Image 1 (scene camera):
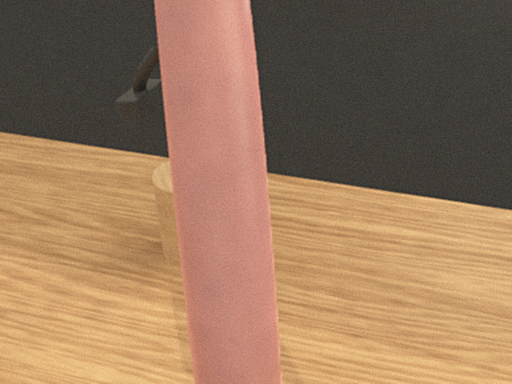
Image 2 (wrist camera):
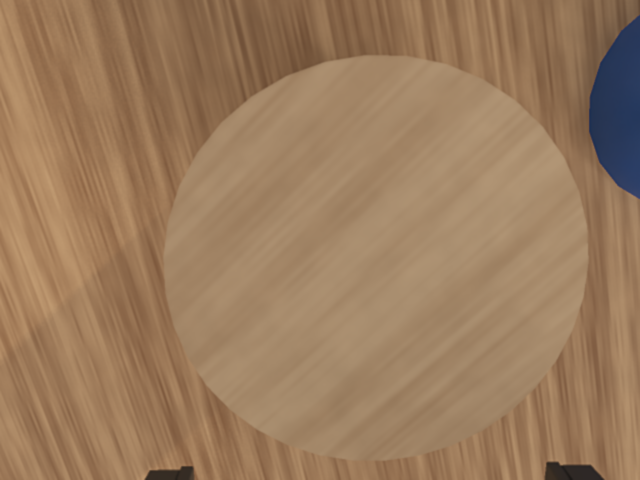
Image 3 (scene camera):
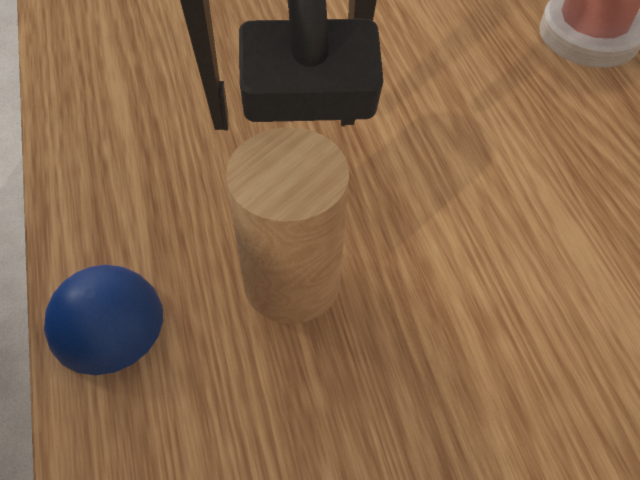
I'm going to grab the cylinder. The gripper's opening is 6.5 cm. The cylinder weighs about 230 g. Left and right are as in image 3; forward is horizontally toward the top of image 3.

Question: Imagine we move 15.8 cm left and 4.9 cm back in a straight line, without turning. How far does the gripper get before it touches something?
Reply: About 2.5 cm
